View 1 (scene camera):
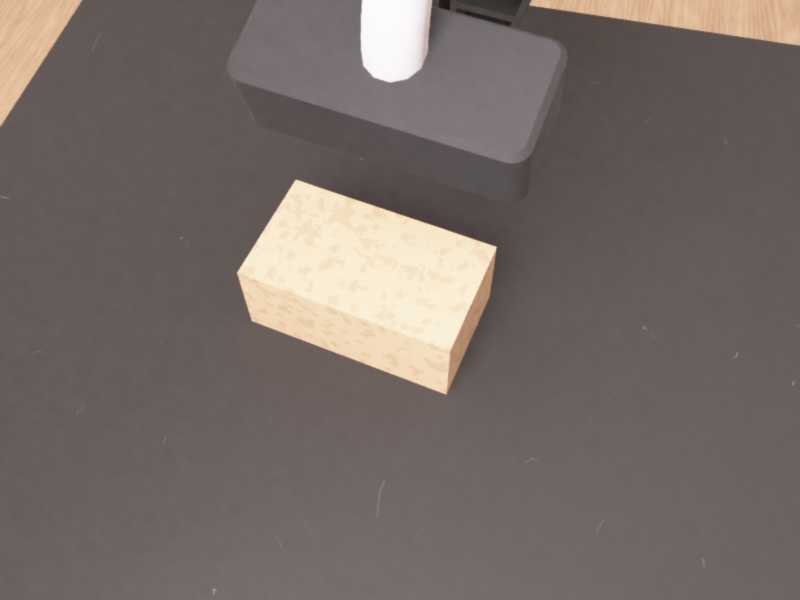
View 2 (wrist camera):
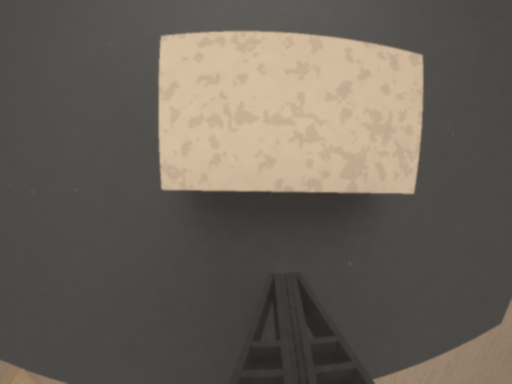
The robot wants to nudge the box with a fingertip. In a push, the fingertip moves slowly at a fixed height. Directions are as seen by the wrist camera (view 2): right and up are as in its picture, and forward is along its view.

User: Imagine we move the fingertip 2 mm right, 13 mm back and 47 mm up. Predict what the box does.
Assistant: It slides along with almost no turn.

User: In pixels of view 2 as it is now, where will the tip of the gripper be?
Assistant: [295, 139]
